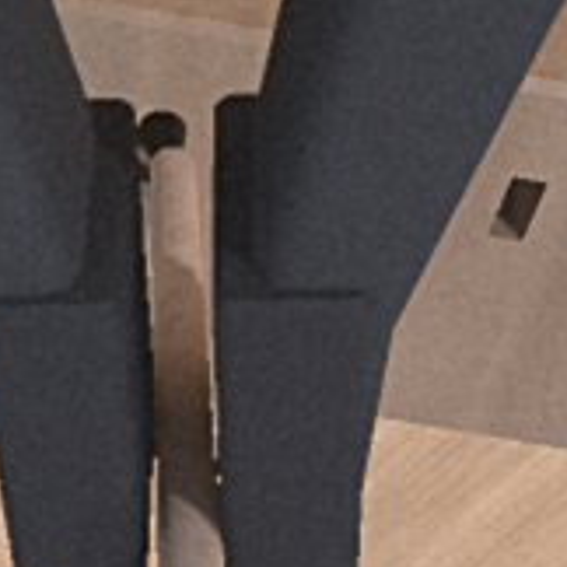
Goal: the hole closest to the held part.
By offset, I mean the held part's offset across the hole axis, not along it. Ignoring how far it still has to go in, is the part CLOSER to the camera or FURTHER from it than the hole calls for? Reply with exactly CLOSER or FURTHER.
FURTHER
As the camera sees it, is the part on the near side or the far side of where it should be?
the far side
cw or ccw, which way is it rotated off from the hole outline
ccw
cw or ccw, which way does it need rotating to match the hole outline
cw
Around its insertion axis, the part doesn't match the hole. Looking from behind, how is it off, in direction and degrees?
Counter-clockwise by 14.5°
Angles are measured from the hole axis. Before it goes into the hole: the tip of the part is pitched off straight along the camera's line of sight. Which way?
Away from the lens
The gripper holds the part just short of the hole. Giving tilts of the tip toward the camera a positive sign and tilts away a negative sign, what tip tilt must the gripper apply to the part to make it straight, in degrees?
+7.9°
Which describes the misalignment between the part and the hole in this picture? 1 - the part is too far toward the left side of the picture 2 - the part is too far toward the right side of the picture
2
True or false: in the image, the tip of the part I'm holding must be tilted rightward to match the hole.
True
